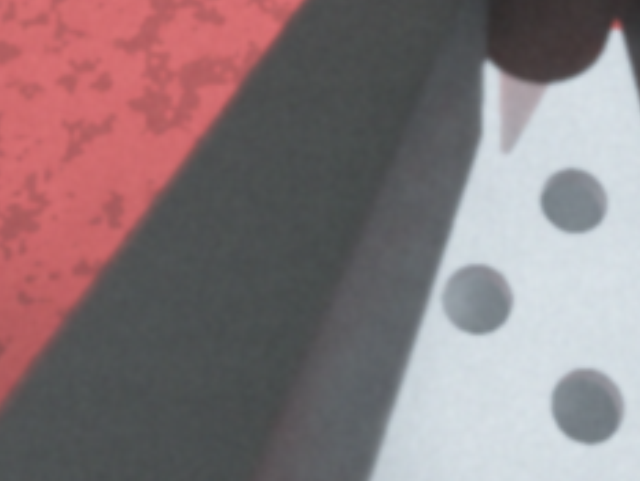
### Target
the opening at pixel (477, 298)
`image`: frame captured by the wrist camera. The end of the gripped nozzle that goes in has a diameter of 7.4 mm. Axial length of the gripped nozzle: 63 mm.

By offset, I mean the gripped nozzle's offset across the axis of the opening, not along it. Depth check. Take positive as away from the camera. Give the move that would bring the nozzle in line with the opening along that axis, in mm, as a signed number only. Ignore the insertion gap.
-13
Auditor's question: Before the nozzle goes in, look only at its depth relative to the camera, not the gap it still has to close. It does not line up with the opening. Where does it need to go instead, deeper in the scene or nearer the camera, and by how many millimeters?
Nearer the camera, 13 mm
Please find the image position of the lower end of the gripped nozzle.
(506, 148)
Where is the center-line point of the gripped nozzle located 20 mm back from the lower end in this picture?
(527, 64)
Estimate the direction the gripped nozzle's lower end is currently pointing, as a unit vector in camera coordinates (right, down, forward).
[-0.08, 0.53, 0.84]
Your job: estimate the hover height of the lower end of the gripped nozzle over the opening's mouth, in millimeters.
13 mm
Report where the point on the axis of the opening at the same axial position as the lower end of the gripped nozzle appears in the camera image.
(487, 261)
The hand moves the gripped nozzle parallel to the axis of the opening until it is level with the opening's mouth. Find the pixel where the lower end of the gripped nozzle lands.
(495, 191)
